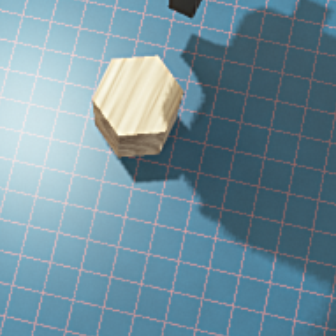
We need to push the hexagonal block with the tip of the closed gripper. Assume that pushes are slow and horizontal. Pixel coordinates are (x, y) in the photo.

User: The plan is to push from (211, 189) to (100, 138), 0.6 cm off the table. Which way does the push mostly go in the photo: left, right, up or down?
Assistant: left

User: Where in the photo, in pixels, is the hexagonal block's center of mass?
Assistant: (136, 109)

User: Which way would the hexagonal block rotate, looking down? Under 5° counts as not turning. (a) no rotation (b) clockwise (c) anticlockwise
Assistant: b
